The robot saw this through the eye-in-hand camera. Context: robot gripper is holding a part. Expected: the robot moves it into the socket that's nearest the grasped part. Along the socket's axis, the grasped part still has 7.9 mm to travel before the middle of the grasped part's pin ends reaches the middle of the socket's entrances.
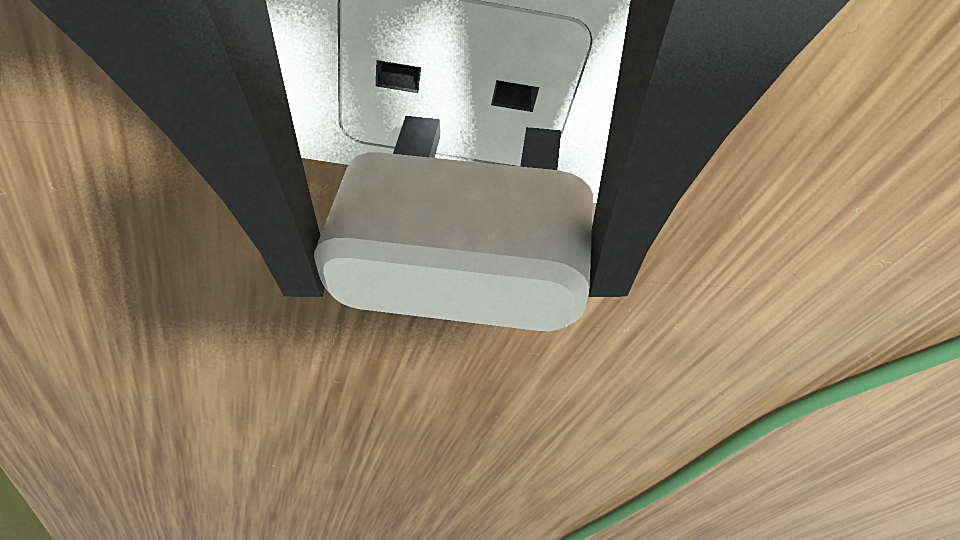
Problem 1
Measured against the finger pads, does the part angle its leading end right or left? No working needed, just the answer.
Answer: right
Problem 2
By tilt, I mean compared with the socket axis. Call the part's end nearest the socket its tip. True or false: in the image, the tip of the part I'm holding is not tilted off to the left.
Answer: True
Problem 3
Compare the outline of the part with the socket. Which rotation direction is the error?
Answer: Counterclockwise
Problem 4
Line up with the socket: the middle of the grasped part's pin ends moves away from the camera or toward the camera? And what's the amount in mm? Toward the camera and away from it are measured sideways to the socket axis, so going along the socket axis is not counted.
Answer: 2.9 mm toward
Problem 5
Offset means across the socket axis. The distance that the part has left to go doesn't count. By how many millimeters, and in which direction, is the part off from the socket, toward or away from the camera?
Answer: 2.9 mm away from the camera
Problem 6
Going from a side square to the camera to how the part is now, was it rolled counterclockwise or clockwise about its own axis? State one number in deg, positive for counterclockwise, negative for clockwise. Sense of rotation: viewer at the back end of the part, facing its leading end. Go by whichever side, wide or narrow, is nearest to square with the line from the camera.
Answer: 9.1
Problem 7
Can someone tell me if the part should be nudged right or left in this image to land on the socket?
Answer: It should be nudged left.
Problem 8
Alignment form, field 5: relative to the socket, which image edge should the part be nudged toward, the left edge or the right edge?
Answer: Left edge
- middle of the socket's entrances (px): (456, 86)
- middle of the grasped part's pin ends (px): (483, 129)
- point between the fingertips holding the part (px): (456, 282)
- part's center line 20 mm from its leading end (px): (466, 208)
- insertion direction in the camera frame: [0.05, -0.79, 0.62]
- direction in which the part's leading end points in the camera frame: [0.14, -0.78, 0.61]
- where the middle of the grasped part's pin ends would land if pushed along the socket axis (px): (485, 102)
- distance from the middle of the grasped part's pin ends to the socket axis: 6.3 mm
